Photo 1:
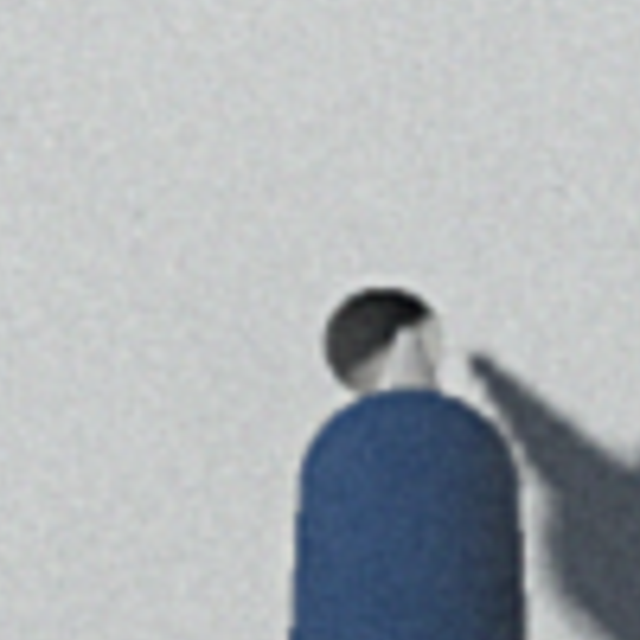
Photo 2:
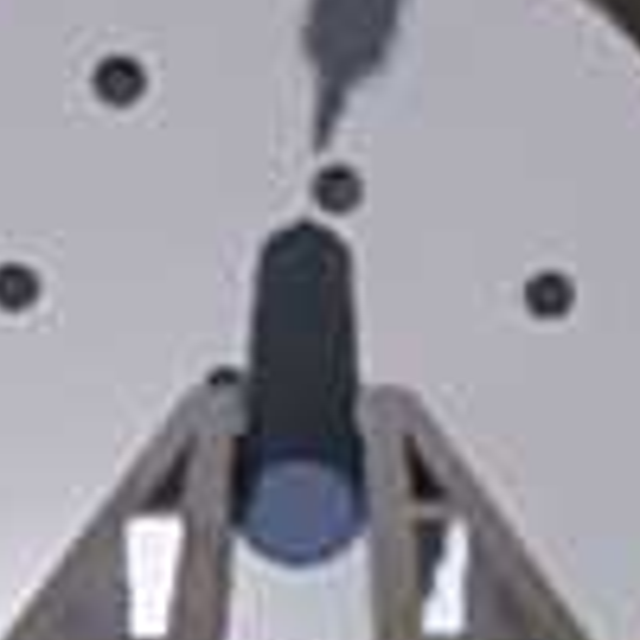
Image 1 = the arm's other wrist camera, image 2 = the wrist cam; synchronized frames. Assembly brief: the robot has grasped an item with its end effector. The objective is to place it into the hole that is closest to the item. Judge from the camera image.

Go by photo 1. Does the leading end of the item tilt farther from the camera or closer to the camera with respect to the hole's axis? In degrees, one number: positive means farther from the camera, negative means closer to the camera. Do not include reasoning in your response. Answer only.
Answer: 0
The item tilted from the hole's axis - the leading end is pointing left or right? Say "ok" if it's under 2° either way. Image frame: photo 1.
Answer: ok
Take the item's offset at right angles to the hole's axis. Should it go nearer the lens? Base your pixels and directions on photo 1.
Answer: No
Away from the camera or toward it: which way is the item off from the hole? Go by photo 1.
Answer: toward
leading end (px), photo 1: (409, 338)
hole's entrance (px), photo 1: (384, 344)
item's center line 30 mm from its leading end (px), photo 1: (408, 597)
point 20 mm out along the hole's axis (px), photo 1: (381, 502)
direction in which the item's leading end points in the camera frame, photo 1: [0.00, -0.56, 0.83]
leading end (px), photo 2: (305, 218)
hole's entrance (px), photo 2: (337, 189)
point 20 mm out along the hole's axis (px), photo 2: (338, 240)
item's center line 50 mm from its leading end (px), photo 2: (302, 376)
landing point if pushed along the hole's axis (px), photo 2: (306, 199)
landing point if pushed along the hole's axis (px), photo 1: (409, 280)
